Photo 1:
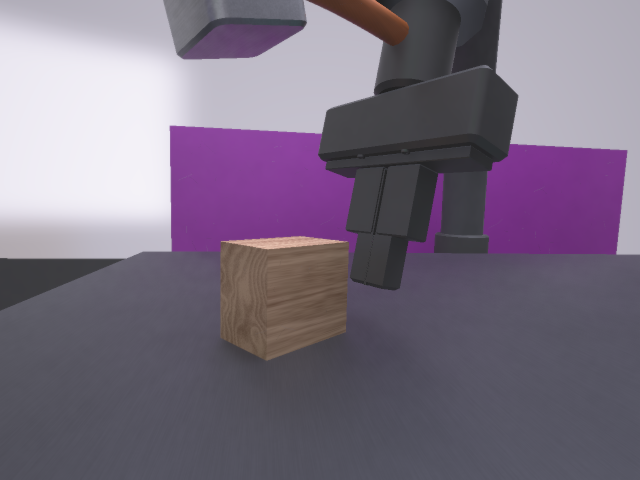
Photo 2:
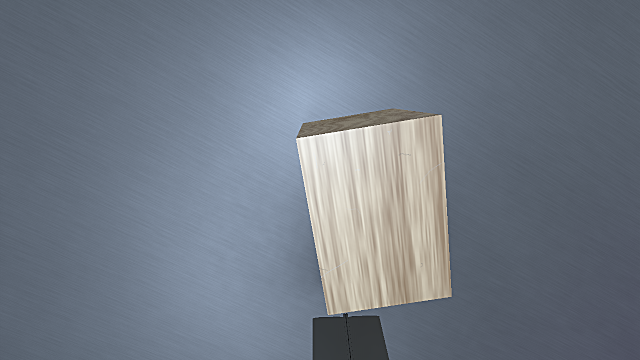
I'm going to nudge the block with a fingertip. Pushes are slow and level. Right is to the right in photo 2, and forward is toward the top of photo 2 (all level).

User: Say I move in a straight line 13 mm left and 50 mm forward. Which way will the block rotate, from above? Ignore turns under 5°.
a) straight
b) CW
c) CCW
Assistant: b
